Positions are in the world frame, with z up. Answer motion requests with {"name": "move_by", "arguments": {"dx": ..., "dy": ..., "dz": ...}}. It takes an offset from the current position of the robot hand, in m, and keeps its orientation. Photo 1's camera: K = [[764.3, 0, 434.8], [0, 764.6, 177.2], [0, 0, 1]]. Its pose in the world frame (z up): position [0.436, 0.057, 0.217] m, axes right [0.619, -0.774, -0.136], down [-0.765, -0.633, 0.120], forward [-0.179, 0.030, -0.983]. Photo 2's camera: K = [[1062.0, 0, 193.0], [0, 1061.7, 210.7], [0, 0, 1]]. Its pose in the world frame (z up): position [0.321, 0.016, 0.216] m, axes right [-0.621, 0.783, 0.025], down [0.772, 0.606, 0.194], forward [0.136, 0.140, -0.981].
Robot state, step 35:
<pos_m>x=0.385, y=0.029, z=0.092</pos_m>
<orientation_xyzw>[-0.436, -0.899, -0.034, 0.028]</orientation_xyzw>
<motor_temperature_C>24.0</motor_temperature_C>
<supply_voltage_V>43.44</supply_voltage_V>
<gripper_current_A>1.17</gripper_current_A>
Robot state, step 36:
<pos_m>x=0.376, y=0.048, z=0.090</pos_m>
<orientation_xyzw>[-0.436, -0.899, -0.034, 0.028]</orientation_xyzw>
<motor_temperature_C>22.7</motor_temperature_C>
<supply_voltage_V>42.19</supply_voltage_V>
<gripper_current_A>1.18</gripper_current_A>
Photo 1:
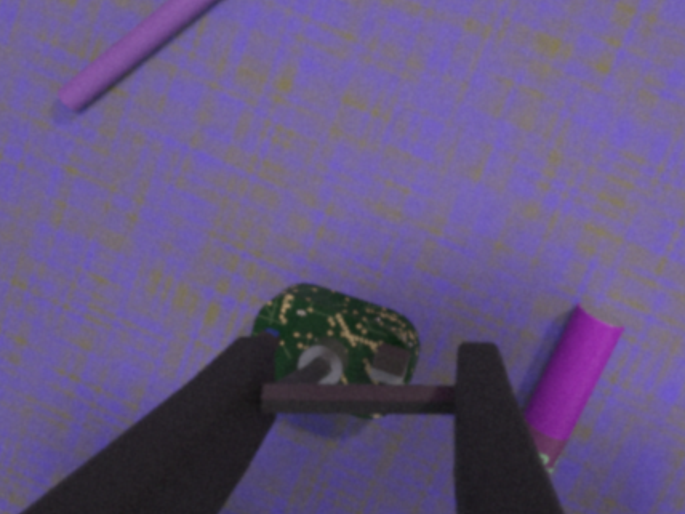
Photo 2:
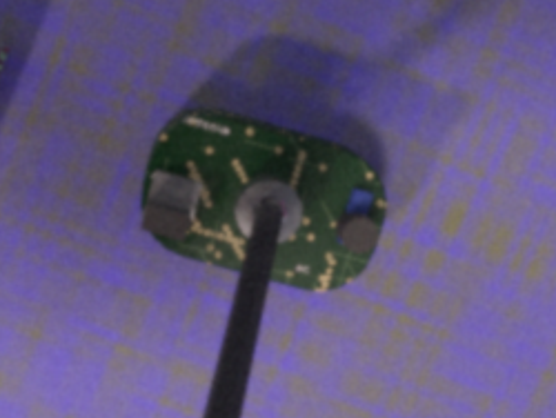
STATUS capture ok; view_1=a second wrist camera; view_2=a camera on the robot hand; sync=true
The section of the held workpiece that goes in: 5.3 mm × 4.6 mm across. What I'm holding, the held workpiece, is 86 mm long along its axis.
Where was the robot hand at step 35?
x=0.385, y=0.029, z=0.092
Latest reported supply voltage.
42.19 V
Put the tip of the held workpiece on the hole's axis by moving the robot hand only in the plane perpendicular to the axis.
{"name": "move_by", "arguments": {"dx": 0.000, "dy": 0.000, "dz": 0.000}}
